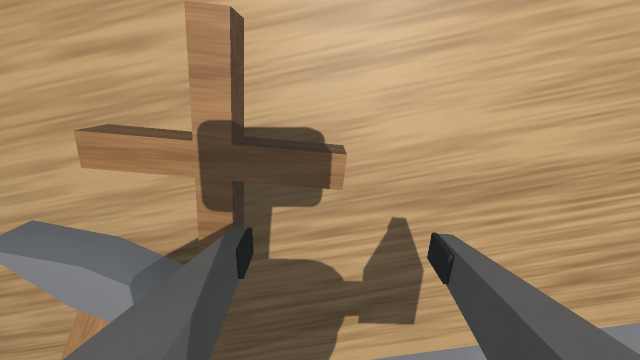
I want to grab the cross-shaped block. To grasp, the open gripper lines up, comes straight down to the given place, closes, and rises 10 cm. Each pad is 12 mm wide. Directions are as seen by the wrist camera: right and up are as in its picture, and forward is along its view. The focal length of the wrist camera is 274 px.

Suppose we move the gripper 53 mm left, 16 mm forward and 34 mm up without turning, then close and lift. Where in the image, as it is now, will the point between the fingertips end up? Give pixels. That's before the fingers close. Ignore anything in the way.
(219, 157)

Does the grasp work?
No

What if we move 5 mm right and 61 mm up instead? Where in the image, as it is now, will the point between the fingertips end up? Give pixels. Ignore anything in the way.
(353, 85)

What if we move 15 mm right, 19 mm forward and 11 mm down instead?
(371, 256)

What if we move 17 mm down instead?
(341, 287)
